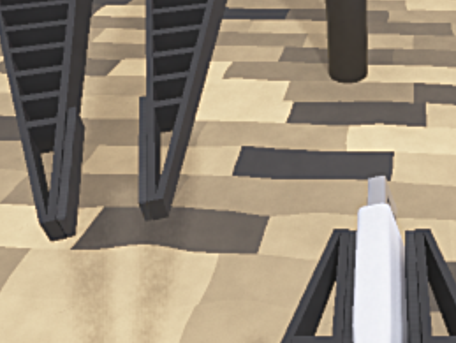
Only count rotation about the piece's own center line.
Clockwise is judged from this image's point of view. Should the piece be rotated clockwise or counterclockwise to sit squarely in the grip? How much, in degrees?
15.8° clockwise
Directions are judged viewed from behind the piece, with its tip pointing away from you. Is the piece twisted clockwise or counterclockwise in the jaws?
Counterclockwise
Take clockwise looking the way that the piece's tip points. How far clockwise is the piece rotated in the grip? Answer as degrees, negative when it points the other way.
-15.8
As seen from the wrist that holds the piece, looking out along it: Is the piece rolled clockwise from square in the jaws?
No
